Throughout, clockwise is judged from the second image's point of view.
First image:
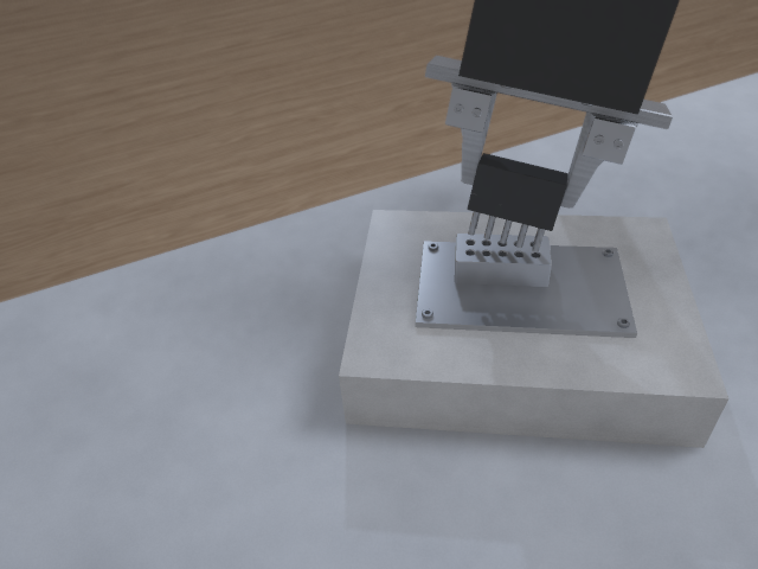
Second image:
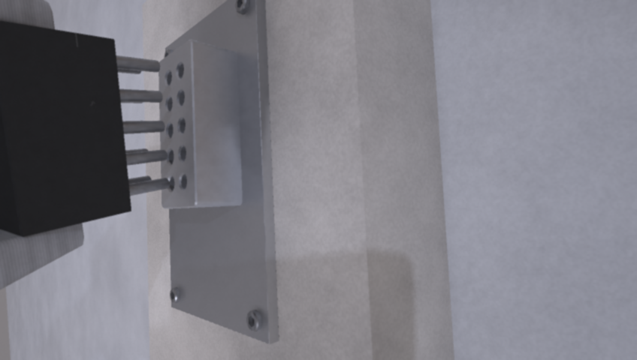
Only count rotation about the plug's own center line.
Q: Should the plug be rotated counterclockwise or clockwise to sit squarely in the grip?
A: counterclockwise
